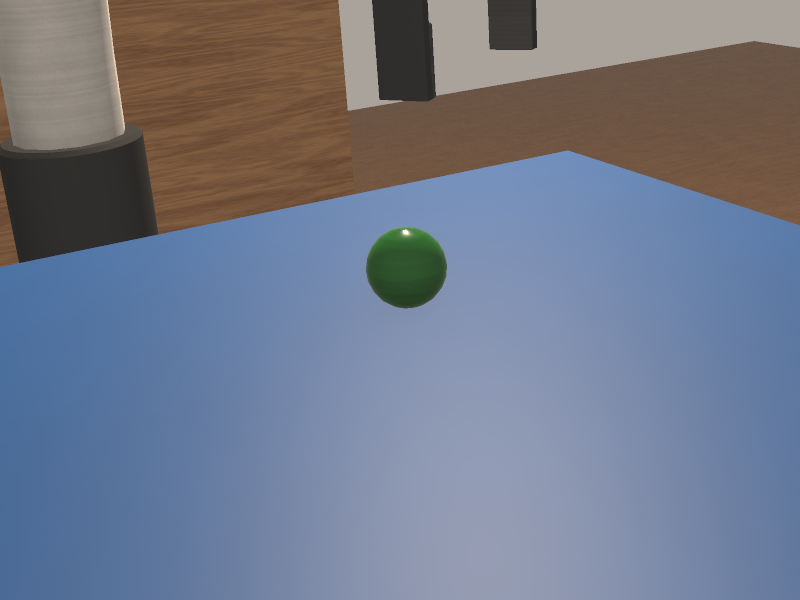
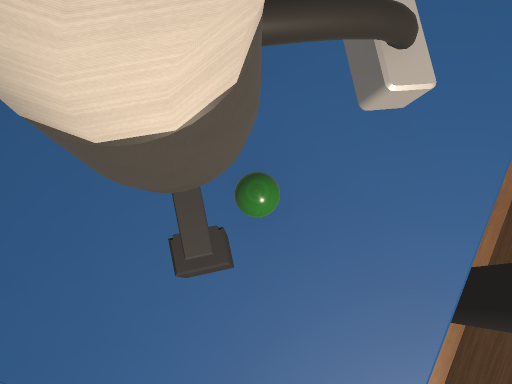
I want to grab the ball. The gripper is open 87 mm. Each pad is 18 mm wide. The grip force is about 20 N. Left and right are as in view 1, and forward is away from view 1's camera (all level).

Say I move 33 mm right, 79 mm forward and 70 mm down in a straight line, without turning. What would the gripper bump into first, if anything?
Nothing
